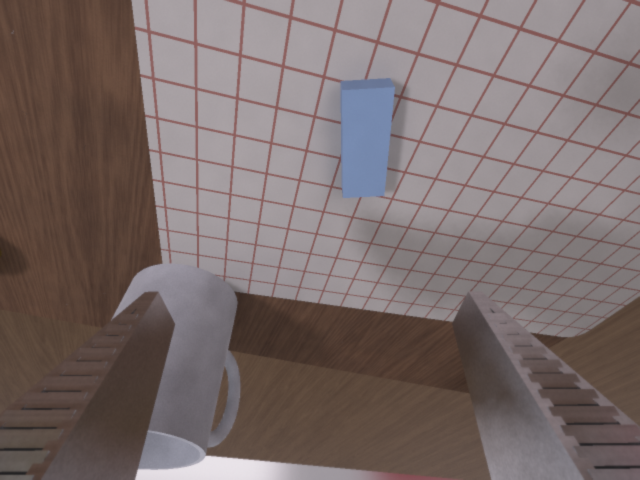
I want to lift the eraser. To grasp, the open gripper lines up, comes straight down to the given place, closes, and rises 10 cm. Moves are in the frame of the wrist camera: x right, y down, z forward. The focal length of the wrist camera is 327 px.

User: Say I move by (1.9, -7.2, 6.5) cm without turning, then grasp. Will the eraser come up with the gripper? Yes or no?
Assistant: Yes

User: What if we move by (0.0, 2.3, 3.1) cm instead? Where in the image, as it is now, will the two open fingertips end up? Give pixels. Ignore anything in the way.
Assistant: (202, 347) and (428, 346)

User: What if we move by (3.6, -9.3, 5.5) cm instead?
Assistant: (293, 94) and (484, 96)

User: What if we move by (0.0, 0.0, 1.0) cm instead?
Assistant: (180, 302) and (447, 302)

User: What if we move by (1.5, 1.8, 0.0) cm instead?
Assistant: (213, 363) and (505, 362)

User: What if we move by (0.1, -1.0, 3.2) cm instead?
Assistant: (206, 268) and (431, 268)

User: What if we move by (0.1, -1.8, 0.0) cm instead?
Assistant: (170, 253) and (462, 253)

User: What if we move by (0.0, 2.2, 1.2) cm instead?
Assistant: (182, 364) and (445, 363)

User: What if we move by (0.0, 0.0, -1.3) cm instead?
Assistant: (146, 318) and (478, 317)
